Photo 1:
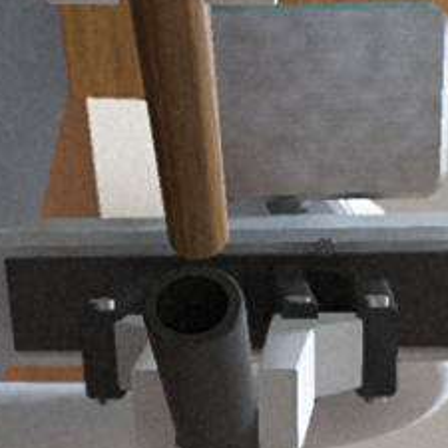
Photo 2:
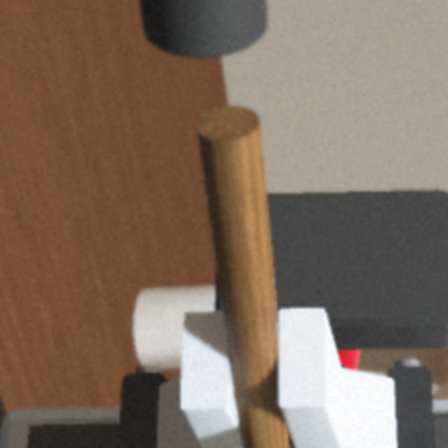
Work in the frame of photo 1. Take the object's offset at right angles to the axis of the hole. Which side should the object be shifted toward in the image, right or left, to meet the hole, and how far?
Left, 2.2 mm

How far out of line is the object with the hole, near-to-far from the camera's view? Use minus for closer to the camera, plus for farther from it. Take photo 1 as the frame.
+1.8 mm

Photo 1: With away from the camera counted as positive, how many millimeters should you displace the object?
-1.8 mm

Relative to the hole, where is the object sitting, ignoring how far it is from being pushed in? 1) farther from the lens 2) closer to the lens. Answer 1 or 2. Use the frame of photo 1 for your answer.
1

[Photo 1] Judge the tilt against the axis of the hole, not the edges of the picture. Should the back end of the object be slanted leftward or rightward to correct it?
It should be slanted leftward.
